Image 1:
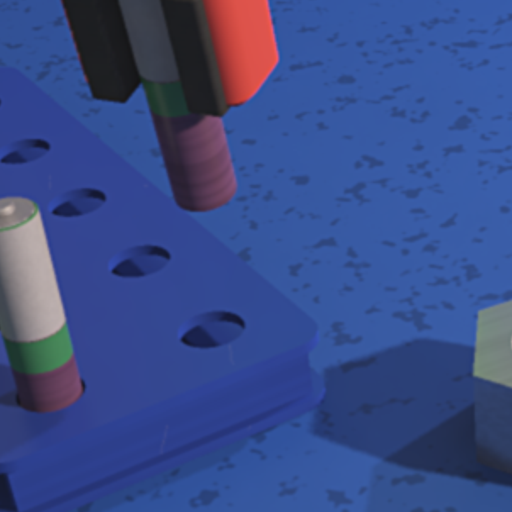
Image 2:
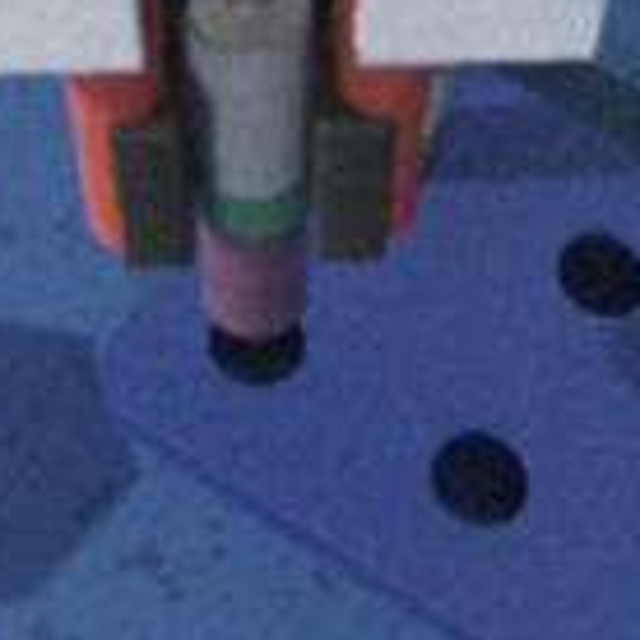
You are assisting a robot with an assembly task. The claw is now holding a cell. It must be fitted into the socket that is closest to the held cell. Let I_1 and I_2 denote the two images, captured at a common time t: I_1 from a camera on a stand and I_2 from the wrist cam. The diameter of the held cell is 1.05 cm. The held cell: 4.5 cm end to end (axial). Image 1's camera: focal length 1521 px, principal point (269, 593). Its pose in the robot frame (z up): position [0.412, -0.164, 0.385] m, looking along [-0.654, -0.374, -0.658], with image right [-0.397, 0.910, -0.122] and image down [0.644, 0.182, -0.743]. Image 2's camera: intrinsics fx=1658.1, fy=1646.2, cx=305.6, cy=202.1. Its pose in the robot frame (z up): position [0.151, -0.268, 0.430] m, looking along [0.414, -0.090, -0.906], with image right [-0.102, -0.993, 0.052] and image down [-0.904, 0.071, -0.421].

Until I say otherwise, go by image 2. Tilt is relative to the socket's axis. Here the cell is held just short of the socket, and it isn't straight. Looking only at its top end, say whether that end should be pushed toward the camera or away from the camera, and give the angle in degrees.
Toward the camera, 11°
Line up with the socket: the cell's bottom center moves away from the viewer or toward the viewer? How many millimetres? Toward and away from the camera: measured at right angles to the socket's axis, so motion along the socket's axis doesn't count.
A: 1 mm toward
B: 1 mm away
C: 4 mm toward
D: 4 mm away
D
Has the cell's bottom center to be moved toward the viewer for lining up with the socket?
No
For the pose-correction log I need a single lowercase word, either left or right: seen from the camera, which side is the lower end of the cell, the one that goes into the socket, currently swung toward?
right
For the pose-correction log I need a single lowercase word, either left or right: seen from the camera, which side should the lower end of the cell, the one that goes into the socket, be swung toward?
left
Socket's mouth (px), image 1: (211, 329)
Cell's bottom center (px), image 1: (205, 192)
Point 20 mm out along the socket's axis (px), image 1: (193, 223)
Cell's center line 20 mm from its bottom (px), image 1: (178, 86)
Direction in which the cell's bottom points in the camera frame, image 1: [0.17, 0.60, 0.78]
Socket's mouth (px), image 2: (257, 339)
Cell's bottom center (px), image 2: (256, 295)
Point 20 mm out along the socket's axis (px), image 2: (262, 274)
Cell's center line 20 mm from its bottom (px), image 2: (253, 180)
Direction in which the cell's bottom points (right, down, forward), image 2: [-0.01, 0.58, 0.81]
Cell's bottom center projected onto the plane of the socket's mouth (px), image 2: (251, 371)
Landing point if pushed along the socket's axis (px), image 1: (226, 318)
